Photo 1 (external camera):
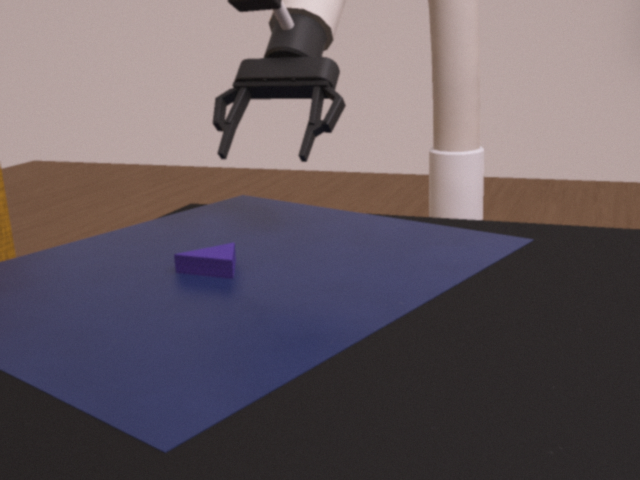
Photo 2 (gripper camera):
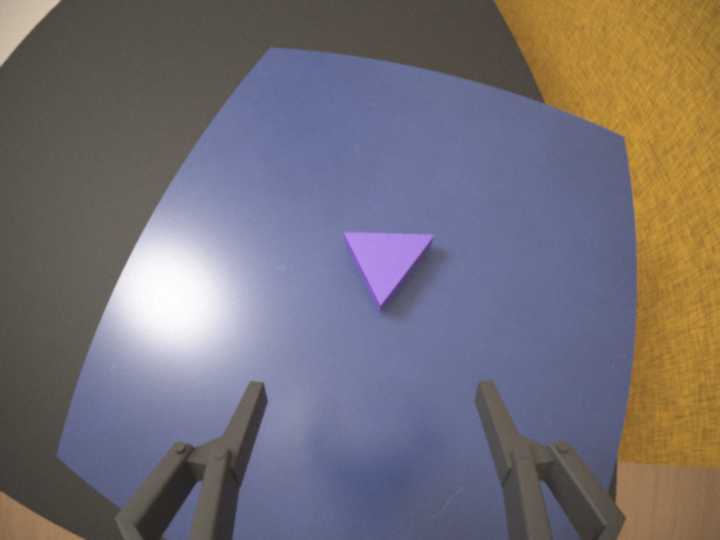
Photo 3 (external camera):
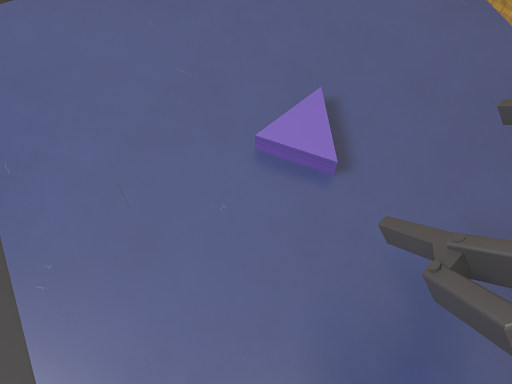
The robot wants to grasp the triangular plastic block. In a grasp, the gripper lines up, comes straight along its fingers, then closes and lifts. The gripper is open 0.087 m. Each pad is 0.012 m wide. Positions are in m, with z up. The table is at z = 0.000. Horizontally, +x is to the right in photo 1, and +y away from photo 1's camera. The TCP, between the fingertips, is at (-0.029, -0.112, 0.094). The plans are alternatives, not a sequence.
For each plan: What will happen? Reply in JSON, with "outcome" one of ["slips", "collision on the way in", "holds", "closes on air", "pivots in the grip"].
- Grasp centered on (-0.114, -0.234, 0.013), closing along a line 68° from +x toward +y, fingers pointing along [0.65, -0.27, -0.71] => {"outcome": "collision on the way in"}
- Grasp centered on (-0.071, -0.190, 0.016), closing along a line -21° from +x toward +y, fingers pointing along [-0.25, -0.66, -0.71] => {"outcome": "slips"}
